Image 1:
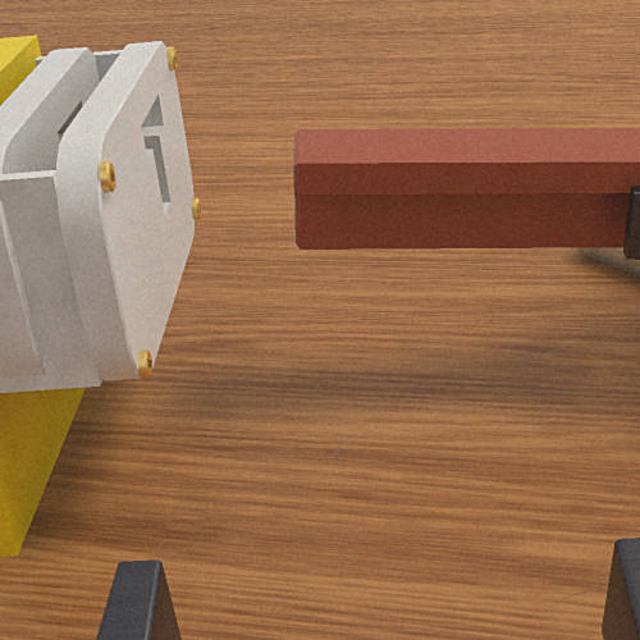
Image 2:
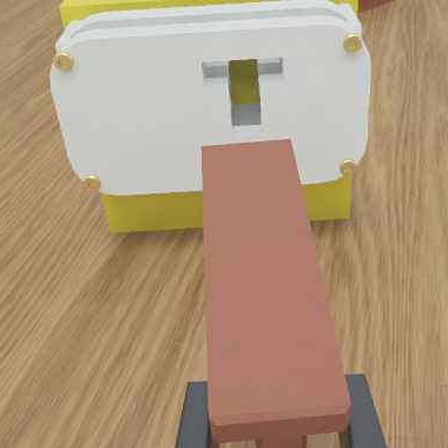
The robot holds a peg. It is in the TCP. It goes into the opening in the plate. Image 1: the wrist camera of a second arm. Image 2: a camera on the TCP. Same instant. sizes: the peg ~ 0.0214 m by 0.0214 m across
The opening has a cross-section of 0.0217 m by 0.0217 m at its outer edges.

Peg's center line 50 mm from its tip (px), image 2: (266, 321)
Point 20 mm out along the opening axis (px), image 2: (246, 129)
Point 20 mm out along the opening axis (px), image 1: (255, 153)
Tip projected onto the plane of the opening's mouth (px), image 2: (246, 132)
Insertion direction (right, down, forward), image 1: [-1.00, 0.07, 0.04]
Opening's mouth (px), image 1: (159, 160)
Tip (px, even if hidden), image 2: (248, 178)
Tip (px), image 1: (294, 194)
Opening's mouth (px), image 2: (244, 99)
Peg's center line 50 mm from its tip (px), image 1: (530, 193)
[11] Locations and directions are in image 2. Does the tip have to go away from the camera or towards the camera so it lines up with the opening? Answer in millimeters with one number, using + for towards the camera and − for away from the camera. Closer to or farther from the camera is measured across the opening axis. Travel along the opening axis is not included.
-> 10
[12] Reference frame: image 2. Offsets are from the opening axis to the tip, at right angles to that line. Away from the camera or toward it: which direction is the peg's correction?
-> Toward the camera.
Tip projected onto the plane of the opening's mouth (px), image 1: (166, 204)
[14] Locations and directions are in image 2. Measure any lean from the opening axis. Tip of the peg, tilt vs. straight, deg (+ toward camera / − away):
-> 5°
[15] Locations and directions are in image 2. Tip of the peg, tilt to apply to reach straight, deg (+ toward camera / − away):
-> -5°
